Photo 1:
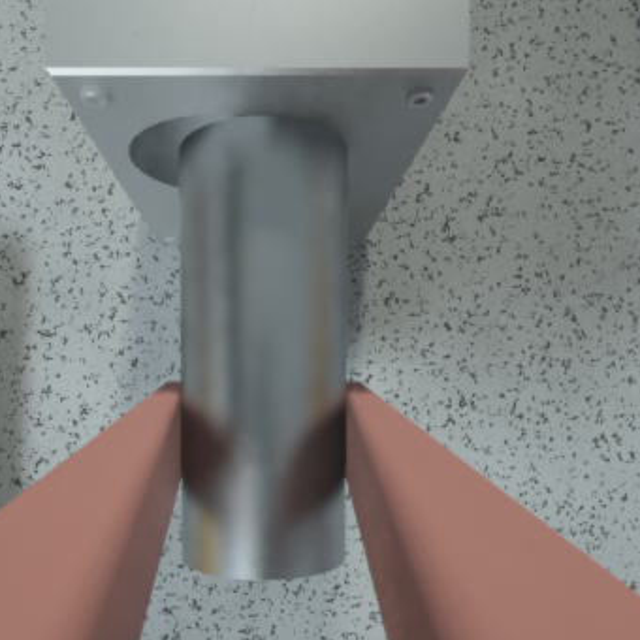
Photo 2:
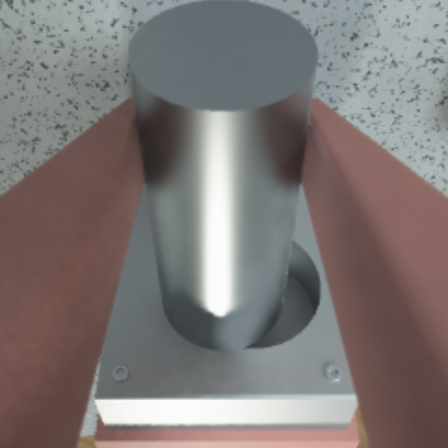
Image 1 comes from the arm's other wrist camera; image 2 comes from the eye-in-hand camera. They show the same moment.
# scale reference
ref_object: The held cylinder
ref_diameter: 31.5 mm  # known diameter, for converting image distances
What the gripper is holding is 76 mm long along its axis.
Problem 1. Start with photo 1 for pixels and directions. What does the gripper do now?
Shift the held cylinder 7 mm to the left and 3 mm away from the viewer. Then guide it straight in.
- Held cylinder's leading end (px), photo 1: [263, 155]
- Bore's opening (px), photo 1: [224, 160]
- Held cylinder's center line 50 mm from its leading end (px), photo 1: [263, 422]
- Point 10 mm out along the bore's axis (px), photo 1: [224, 212]
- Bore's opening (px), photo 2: [251, 283]
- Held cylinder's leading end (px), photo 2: [222, 292]
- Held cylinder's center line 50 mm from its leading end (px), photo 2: [223, 157]
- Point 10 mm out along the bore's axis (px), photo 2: [253, 261]
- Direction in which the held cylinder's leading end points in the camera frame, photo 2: [0.00, 0.71, 0.71]
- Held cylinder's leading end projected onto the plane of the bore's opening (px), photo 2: [222, 293]
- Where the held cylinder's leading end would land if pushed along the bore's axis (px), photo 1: [263, 153]
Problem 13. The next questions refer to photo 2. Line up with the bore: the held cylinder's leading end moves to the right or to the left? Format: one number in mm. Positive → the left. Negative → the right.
-7
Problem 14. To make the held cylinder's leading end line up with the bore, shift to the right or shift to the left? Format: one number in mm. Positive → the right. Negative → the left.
7
